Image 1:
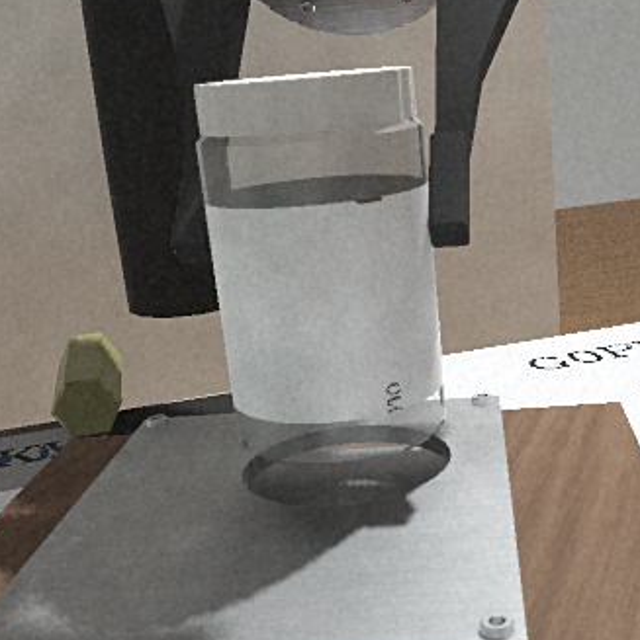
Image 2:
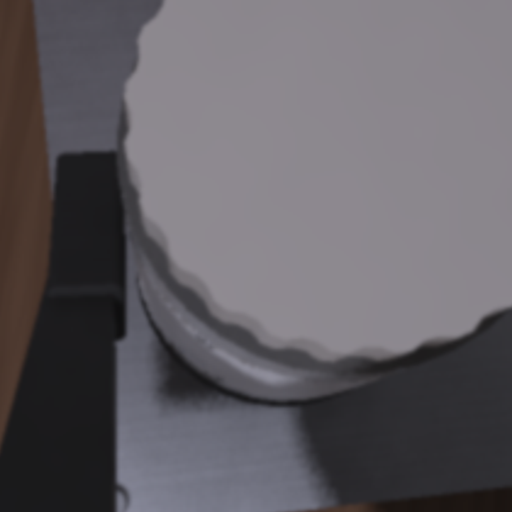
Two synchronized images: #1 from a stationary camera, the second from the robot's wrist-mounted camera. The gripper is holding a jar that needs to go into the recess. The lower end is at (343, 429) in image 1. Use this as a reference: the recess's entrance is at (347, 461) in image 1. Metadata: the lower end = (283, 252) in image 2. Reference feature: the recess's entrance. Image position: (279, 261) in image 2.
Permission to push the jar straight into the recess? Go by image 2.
Yes. It's lined up and straight, so slide it straight in.
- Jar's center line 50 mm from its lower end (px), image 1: (323, 252)
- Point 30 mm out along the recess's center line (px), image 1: (335, 360)
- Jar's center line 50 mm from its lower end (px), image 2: (314, 198)
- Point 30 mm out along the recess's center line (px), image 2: (295, 234)
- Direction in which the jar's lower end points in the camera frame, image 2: [0.00, 0.19, 0.98]
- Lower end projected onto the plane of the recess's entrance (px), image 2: (279, 260)
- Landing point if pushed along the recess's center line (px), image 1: (347, 462)
